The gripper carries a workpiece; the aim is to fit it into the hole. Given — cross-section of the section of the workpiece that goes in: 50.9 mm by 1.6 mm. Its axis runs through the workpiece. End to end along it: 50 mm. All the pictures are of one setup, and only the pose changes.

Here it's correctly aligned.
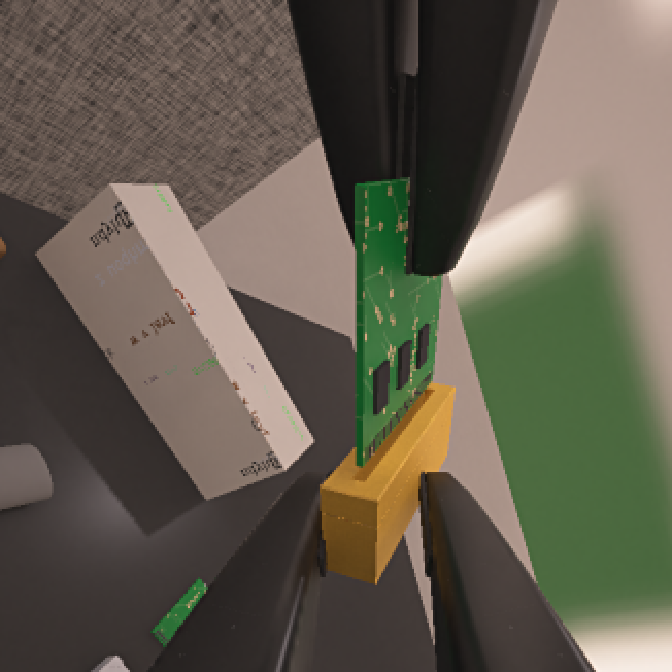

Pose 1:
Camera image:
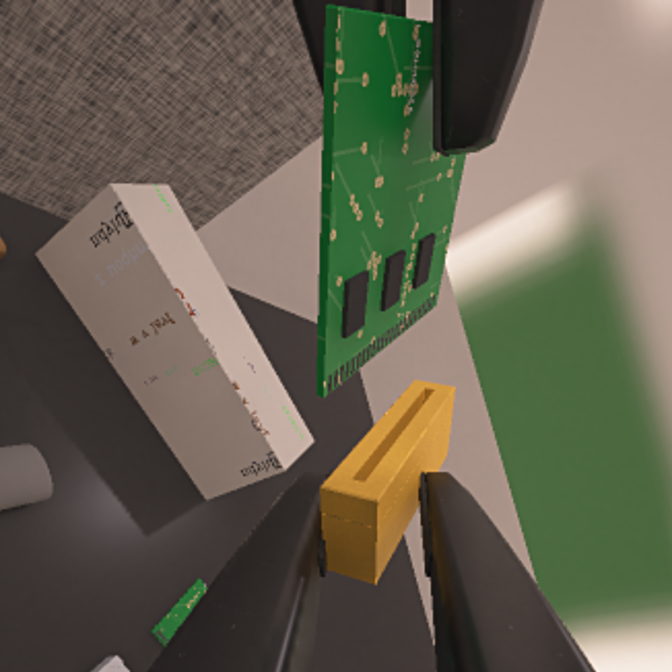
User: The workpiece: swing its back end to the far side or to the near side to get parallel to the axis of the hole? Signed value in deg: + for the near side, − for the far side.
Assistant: -9

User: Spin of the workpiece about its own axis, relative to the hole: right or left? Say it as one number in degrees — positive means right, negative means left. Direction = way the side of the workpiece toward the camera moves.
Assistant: -6

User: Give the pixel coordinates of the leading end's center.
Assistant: (385, 344)

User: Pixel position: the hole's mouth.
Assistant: (399, 427)

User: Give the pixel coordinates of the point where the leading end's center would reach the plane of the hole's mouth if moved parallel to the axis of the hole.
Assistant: (382, 438)

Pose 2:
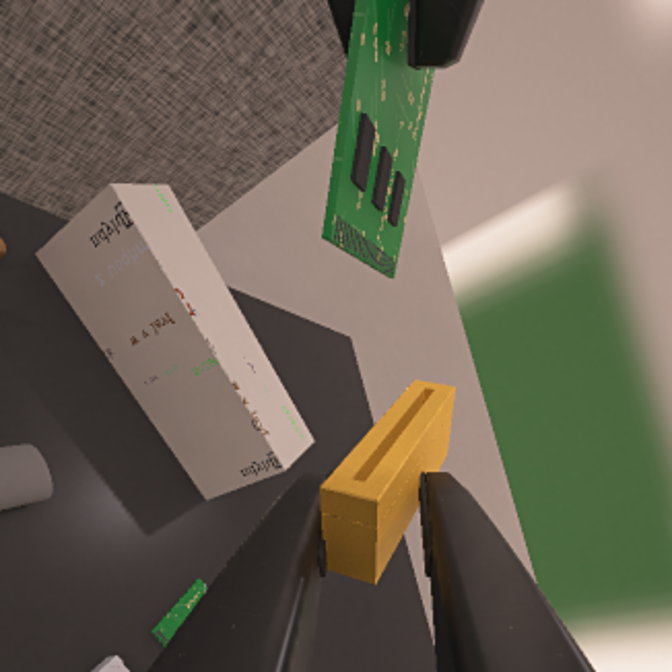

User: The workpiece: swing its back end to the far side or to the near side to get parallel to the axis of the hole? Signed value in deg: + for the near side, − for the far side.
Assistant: 16

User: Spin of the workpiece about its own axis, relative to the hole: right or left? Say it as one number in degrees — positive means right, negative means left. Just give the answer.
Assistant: 6

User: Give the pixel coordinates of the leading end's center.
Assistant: (366, 263)

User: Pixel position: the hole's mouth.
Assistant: (399, 427)

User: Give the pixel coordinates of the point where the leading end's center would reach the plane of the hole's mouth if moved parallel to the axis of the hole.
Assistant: (364, 420)

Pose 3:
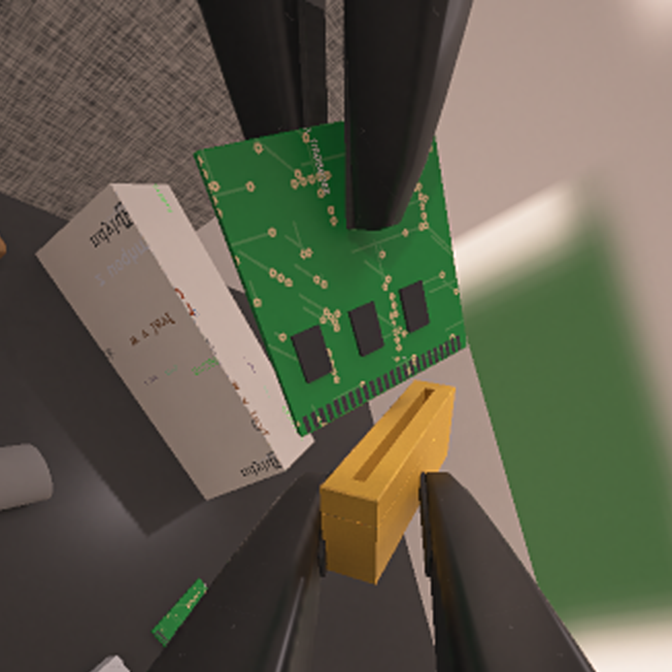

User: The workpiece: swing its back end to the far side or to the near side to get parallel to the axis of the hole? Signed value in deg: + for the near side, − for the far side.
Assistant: 2

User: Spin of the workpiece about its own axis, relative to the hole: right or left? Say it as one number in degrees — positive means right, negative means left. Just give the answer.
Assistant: -28

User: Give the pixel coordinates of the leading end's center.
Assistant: (391, 387)

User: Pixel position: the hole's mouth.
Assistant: (399, 427)

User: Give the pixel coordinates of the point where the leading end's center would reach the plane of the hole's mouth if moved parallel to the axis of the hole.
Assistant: (389, 434)

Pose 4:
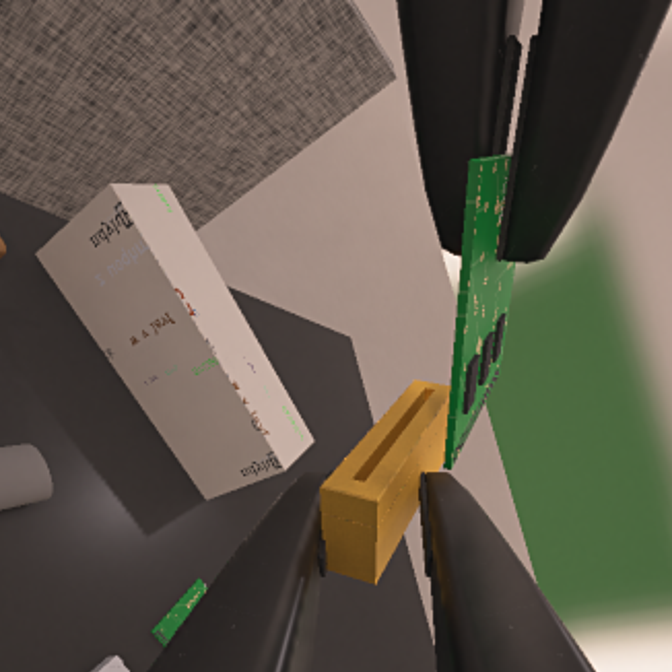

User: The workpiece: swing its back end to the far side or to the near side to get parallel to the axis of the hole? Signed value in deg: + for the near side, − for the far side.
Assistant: -1

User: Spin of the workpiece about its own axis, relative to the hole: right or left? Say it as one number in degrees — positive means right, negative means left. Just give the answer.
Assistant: 0

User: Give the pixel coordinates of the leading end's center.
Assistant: (475, 414)

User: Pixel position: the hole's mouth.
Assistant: (399, 427)

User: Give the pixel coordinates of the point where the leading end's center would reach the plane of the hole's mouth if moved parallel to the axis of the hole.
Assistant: (471, 440)

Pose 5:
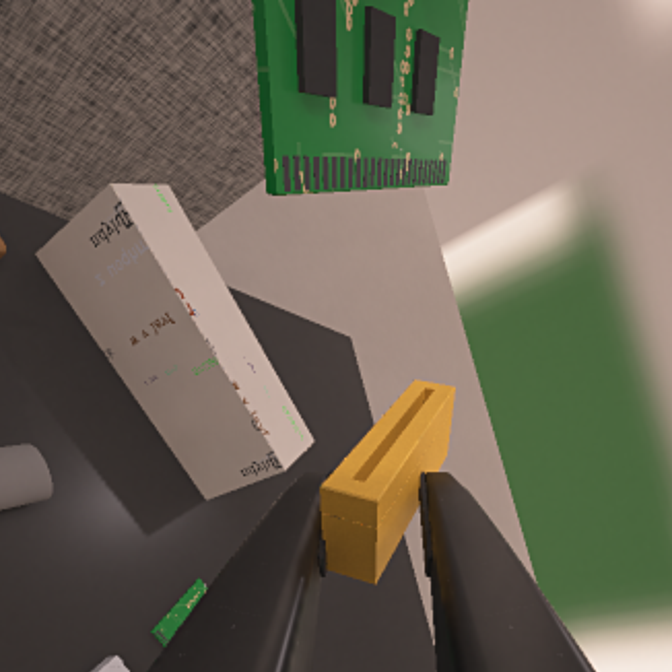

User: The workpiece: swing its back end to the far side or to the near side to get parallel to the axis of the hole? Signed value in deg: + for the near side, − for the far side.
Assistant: 0

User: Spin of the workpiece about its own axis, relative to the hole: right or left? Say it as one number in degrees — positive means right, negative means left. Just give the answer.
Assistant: -9

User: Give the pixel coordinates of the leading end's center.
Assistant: (378, 188)

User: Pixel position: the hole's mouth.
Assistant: (399, 427)

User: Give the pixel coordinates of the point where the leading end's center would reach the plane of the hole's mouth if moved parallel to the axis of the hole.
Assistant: (373, 467)

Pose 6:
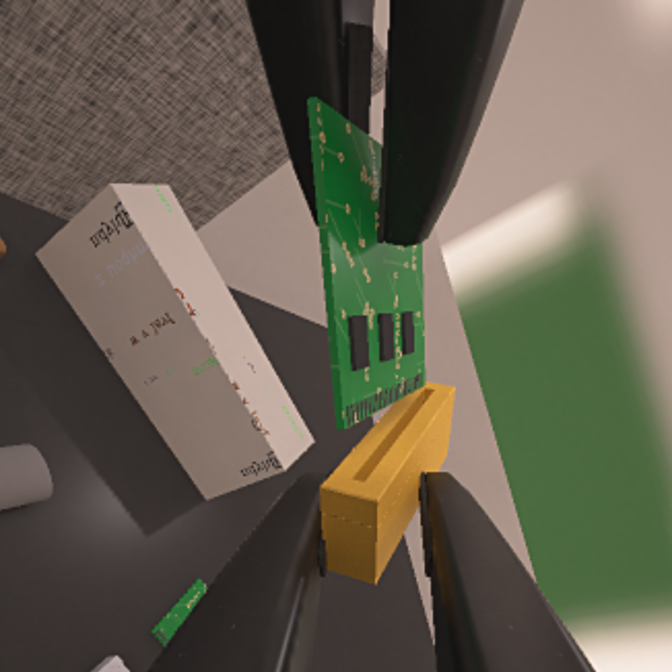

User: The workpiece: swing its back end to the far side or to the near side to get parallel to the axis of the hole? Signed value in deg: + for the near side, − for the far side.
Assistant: 15

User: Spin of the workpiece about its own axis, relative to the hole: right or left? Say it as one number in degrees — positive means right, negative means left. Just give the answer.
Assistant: 0

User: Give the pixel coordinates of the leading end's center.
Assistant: (389, 403)

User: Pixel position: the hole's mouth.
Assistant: (399, 427)

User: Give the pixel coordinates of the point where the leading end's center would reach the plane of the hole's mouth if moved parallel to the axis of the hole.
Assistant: (388, 440)
